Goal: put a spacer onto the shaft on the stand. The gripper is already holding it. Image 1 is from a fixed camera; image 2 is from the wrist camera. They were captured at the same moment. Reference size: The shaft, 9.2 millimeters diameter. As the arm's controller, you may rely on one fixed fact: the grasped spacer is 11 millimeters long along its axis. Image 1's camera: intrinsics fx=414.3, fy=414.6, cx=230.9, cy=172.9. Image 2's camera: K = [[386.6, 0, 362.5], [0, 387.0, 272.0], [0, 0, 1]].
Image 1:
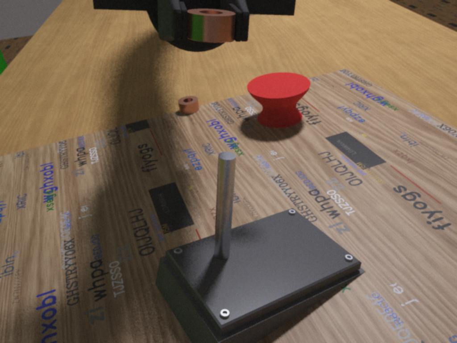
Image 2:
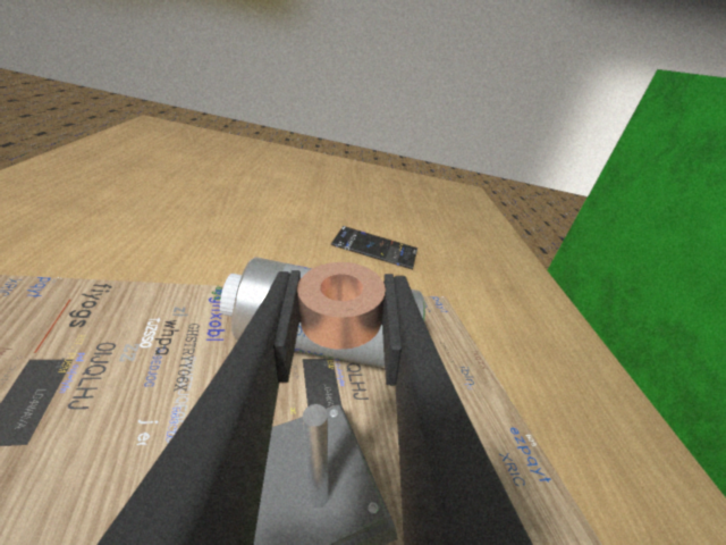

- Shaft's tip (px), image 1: (227, 155)
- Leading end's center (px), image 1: (210, 37)
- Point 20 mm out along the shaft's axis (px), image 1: (229, 119)
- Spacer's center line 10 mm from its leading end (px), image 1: (211, 14)
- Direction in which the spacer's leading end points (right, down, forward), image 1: [-0.05, 0.88, 0.48]
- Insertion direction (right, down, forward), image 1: [-0.05, 0.87, 0.49]
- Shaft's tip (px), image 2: (315, 415)
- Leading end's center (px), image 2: (341, 319)
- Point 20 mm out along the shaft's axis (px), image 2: (313, 380)
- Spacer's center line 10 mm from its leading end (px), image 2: (341, 290)
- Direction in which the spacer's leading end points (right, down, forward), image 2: [-0.04, 0.80, 0.60]
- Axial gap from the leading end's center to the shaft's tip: 56.3 mm
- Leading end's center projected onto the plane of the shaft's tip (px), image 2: (339, 437)
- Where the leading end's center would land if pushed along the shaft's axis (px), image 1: (207, 148)
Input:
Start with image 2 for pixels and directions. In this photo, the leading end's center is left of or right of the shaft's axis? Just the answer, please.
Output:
Right
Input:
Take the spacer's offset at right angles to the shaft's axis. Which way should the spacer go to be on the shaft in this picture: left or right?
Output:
left
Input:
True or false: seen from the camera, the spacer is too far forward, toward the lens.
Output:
True
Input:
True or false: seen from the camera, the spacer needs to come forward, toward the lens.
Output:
False
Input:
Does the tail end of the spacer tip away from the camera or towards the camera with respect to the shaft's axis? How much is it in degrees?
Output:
Towards, 1 degree
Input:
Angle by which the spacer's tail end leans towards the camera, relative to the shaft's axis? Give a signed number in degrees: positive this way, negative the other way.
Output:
1
